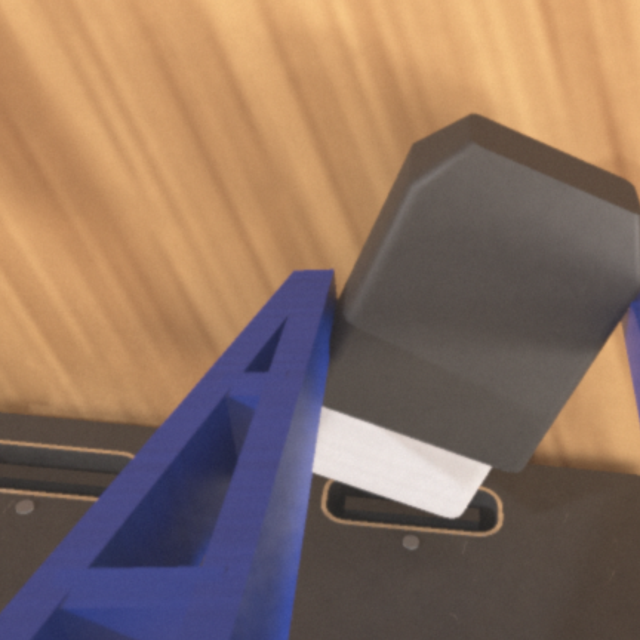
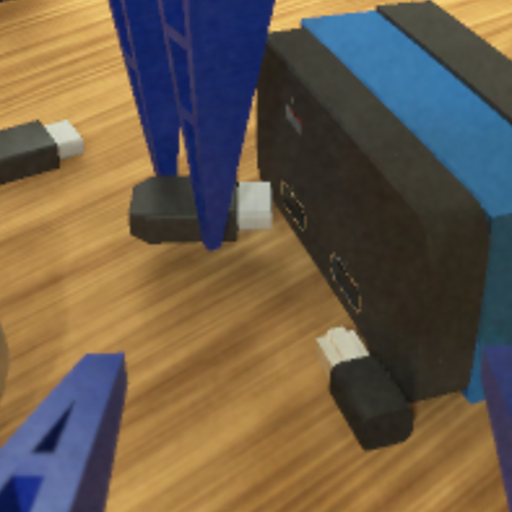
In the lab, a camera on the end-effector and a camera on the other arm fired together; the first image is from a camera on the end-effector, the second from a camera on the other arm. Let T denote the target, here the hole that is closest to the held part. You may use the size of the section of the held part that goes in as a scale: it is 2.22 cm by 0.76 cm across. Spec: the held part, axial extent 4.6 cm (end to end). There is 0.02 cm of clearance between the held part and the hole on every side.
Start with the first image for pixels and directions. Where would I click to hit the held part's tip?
(380, 474)
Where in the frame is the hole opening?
(413, 504)
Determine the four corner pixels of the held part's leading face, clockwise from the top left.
(299, 424), (462, 481), (462, 524), (290, 466)
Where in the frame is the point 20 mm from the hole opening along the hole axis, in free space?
(430, 384)
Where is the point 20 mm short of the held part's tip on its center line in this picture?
(449, 353)
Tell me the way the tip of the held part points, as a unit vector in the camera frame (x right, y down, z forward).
[-0.43, 0.77, 0.47]
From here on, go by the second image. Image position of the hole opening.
(292, 205)
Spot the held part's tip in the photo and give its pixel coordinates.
(271, 205)
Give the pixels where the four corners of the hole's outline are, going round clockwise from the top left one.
(281, 179), (304, 212), (304, 232), (281, 199)
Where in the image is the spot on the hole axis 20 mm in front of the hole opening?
(236, 216)
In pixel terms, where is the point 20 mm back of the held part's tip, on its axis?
(210, 207)
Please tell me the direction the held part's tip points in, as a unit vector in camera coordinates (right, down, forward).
[1.00, -0.03, 0.03]
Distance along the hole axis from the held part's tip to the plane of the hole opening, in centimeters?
0.92 cm
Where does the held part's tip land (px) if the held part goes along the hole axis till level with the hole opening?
(297, 200)
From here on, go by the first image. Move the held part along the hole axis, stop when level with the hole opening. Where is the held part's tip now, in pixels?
(374, 527)
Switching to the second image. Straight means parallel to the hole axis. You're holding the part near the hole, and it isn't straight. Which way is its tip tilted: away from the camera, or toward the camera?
toward
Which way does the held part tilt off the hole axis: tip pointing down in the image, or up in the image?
Down
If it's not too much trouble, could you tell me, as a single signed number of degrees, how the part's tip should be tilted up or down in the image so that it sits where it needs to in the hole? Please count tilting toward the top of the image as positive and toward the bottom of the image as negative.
+9°
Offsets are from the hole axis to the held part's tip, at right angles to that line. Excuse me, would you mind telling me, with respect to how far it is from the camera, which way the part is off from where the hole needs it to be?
Too near the camera
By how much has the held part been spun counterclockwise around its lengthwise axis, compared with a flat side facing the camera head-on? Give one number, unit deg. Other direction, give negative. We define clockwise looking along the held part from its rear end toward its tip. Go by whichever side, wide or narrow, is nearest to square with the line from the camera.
-31
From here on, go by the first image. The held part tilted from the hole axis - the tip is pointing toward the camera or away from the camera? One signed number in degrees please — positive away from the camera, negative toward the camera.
-1
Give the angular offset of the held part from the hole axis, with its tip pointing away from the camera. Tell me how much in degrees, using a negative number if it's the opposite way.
-1
